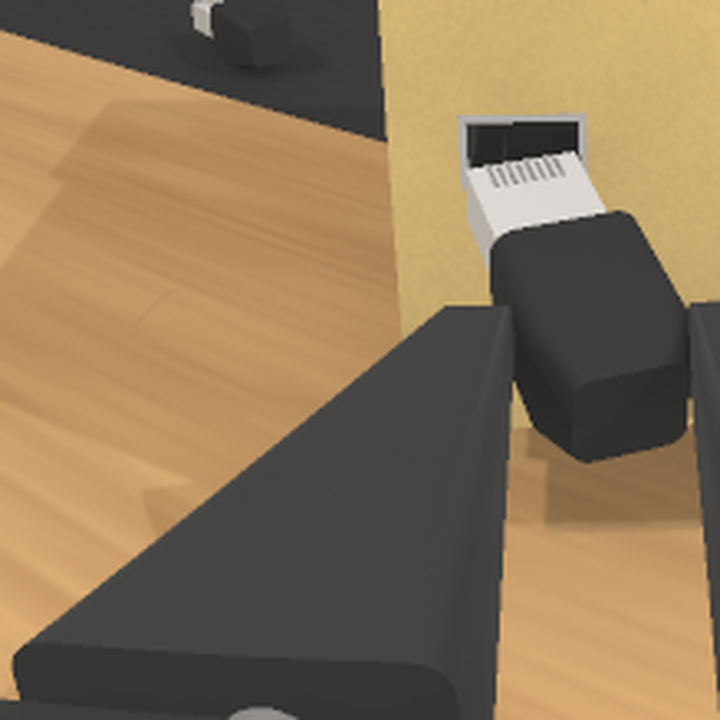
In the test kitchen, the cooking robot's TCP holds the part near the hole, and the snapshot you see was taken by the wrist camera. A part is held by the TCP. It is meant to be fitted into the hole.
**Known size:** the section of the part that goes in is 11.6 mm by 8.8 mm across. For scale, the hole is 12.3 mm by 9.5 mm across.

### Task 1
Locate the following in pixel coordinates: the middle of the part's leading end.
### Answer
(520,185)
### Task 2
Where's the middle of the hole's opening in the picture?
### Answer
(523,153)
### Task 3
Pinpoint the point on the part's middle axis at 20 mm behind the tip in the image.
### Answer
(578,305)
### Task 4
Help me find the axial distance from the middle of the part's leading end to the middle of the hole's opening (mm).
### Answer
8.8
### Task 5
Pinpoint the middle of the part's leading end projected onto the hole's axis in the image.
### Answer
(520,185)
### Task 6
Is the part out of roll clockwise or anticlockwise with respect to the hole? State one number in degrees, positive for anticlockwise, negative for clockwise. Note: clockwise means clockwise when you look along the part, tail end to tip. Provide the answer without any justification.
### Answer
0
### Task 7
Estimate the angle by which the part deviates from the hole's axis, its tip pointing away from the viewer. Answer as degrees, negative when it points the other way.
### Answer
-11
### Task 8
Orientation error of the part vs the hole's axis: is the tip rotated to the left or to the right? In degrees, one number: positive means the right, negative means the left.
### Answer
-19
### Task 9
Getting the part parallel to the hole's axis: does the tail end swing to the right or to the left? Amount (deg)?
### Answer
19° left
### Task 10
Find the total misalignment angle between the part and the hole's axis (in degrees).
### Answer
22
